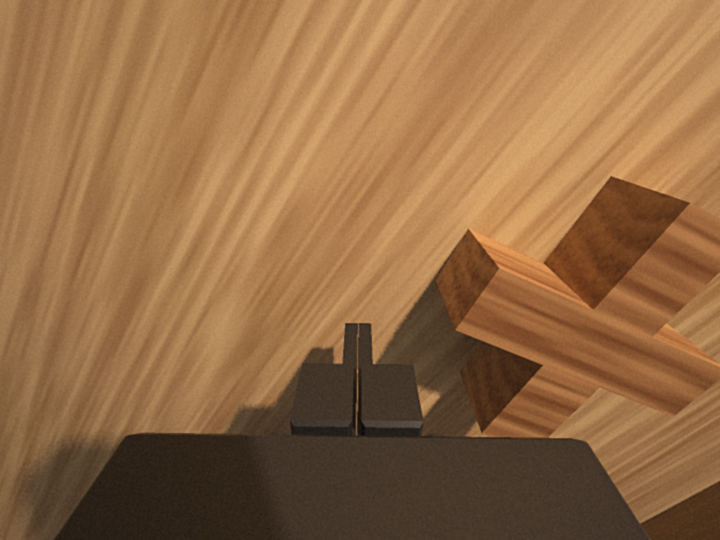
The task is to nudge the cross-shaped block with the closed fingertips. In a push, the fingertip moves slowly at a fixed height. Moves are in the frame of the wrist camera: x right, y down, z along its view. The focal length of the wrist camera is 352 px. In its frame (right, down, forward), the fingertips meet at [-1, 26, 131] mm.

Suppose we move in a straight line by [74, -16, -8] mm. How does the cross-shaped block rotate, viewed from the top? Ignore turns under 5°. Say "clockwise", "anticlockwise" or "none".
clockwise

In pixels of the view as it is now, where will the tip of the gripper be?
[569, 299]

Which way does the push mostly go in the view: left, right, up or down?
right

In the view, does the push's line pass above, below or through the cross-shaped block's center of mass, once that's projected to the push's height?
Above it

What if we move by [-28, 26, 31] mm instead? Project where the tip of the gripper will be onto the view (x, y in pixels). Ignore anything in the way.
[298, 384]
